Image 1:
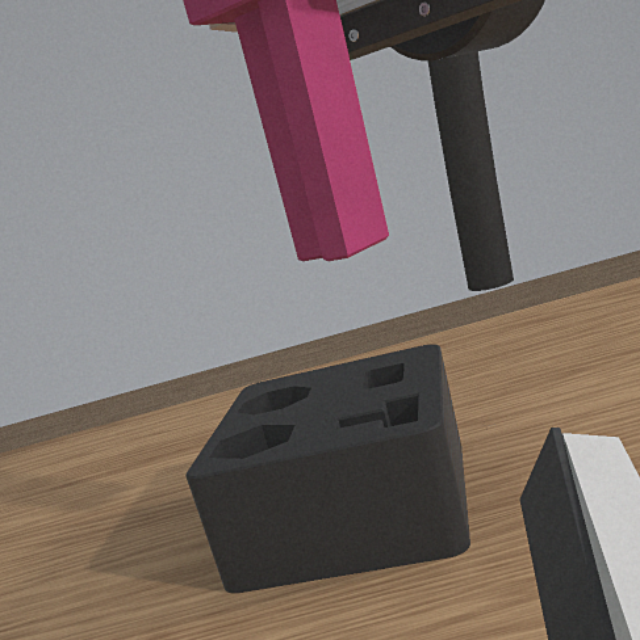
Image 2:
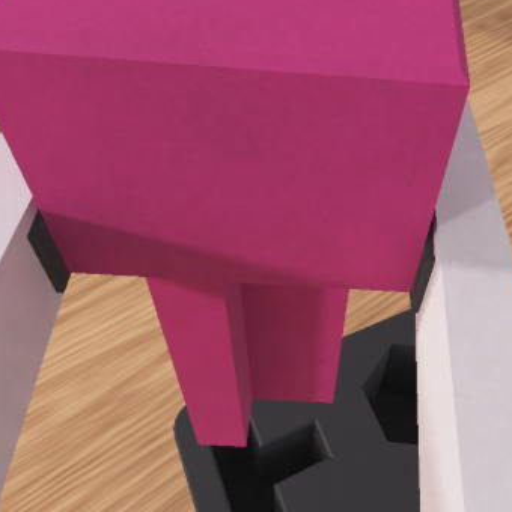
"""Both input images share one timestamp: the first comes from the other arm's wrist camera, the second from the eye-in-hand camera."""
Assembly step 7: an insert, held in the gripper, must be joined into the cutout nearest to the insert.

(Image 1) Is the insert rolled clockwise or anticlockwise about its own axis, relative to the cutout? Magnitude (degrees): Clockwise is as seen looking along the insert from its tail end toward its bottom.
Clockwise, 27 degrees
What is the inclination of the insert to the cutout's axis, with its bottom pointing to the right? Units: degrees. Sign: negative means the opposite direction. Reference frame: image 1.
0
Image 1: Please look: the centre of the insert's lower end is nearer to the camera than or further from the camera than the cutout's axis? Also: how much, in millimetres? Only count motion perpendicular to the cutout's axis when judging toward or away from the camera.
Further, 0.3 mm
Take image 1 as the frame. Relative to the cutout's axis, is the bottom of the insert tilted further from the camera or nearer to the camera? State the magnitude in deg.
0 degrees
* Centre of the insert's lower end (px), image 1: (336, 254)
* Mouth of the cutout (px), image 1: (376, 415)
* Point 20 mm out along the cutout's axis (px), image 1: (365, 368)
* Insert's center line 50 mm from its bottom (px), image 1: (302, 116)
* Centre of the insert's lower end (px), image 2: (272, 384)
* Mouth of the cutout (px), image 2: (274, 461)
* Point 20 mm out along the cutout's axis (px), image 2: (273, 442)
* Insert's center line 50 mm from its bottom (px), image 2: (267, 283)
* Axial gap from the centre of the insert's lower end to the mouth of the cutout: 66.0 mm
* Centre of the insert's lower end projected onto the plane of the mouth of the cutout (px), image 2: (275, 462)
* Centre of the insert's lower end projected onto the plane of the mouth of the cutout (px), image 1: (376, 414)
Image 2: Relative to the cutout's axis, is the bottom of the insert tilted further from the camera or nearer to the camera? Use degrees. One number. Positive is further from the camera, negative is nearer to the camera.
0
